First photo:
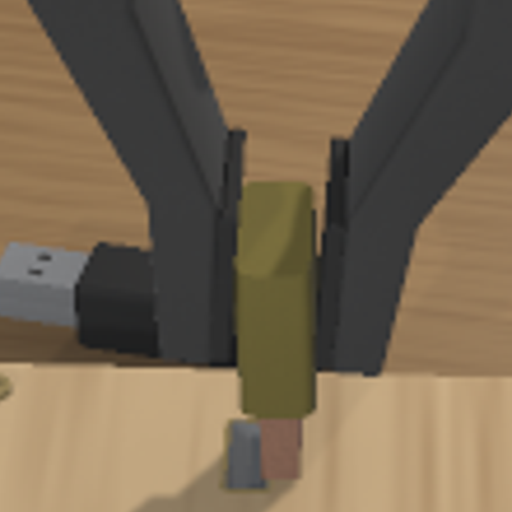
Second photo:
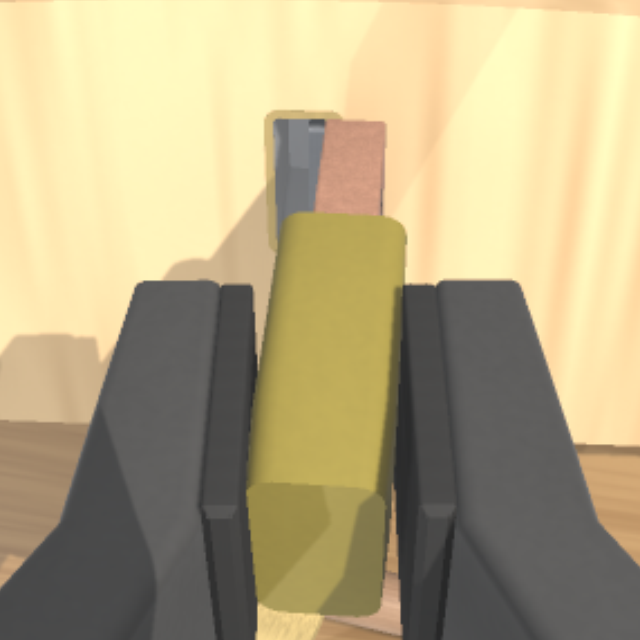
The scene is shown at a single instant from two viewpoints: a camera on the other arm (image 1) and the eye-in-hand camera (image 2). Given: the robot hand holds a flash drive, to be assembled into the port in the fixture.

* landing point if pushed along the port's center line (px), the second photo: (356, 171)
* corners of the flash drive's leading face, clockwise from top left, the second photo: (325, 116), (386, 119), (383, 235), (327, 232)
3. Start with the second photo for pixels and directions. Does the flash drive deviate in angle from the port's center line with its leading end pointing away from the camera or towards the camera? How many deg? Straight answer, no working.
8° towards
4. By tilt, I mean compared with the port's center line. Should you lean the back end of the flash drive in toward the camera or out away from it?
toward
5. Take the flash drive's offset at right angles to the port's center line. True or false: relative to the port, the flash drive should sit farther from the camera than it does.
True
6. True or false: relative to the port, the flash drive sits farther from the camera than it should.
False
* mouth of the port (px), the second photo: (305, 185)
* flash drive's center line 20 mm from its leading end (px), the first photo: (278, 320)
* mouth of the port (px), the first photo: (248, 455)
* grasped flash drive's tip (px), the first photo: (282, 442)
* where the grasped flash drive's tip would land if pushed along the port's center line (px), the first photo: (282, 448)
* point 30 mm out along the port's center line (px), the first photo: (247, 245)
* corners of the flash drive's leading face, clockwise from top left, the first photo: (266, 405), (303, 405), (300, 480), (261, 479)
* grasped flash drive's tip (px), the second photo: (355, 178)
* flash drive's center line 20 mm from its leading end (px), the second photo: (335, 376)
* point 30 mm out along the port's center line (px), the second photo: (269, 461)
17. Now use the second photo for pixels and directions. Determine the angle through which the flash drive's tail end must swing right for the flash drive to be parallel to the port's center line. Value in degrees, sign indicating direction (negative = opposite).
+1
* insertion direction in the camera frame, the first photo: [-0.01, 0.71, 0.71]
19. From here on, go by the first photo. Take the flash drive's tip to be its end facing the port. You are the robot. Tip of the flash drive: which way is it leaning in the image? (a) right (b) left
a
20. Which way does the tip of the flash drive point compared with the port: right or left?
Right
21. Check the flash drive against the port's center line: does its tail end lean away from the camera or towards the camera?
towards
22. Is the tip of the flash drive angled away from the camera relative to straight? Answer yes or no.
yes
